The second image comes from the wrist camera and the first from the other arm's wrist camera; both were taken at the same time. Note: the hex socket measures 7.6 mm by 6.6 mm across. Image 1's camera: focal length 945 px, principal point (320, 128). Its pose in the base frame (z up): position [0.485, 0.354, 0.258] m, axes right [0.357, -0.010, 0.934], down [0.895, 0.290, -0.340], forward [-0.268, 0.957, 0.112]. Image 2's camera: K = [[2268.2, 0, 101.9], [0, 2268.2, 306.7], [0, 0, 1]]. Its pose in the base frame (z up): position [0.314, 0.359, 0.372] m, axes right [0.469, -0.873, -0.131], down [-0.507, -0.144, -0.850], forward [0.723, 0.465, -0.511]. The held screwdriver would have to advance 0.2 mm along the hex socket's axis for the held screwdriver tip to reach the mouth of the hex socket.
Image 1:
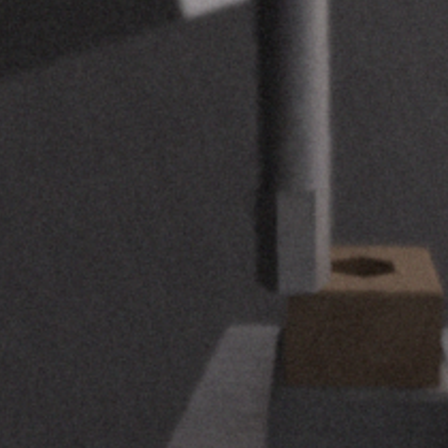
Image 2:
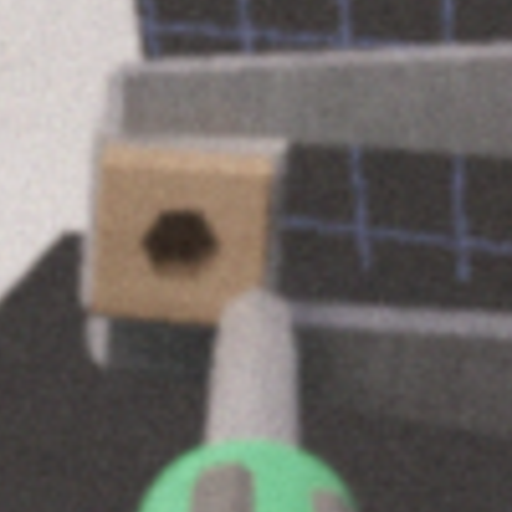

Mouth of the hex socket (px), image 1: (362, 266)
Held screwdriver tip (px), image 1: (293, 287)
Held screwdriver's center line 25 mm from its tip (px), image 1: (289, 23)
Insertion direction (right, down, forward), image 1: [-0.01, 0.99, 0.15]
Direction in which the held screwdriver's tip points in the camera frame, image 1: [0.01, 0.99, 0.14]
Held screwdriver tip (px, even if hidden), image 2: (256, 322)
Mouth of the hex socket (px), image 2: (180, 245)
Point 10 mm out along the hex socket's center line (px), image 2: (178, 265)
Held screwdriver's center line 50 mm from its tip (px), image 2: (251, 488)
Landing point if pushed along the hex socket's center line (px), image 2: (256, 322)
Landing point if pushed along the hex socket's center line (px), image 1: (293, 289)
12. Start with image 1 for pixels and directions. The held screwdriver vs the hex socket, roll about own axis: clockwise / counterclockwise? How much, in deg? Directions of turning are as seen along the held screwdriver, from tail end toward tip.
Clockwise, 20.8°
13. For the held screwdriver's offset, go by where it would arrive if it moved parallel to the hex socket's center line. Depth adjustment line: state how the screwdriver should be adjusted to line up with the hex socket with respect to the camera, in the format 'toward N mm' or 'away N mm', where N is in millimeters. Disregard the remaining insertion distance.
away 7.6 mm
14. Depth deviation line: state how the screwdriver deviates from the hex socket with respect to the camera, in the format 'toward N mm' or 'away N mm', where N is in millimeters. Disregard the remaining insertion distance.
toward 7.6 mm
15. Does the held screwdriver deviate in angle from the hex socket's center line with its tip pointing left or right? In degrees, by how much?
Right, 1.6°
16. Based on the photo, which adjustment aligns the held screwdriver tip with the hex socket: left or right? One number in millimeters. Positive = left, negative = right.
-6.8
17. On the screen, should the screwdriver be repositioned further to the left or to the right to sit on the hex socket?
It should be repositioned further to the right.
